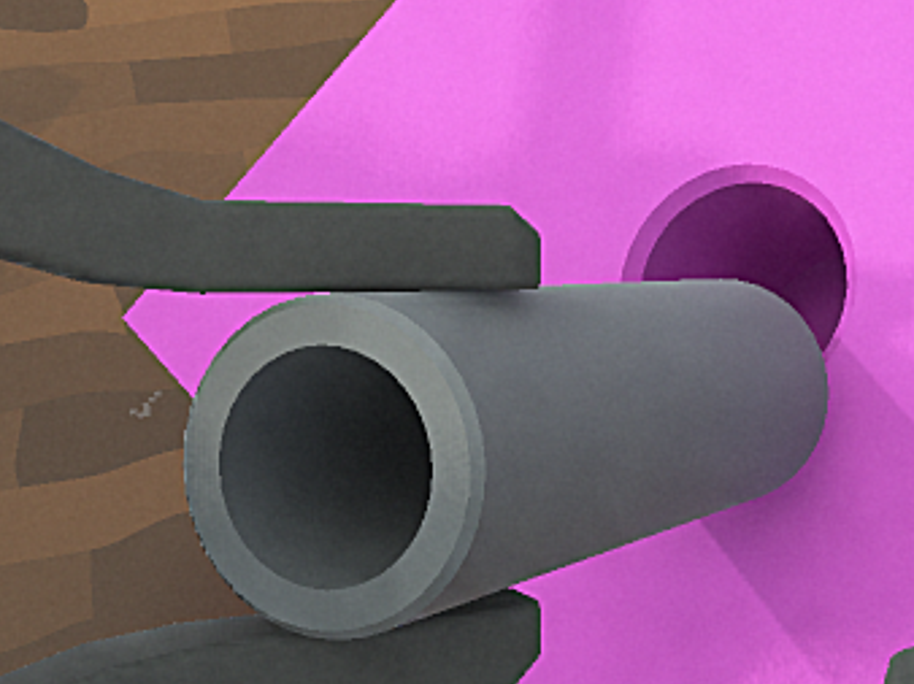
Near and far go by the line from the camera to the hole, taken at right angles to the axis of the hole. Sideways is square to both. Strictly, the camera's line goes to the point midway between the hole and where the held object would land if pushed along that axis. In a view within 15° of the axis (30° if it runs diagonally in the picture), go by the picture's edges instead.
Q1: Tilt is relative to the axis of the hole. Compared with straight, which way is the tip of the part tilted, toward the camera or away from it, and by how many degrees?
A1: Away from the camera, 6°
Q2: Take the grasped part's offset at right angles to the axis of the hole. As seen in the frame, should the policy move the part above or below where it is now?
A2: Above
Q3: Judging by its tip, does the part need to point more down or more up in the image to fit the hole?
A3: down
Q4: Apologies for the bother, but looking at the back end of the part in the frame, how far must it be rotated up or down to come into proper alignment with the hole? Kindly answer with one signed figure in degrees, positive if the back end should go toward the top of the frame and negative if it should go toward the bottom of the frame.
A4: +12°
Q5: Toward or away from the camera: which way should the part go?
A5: Away from the camera
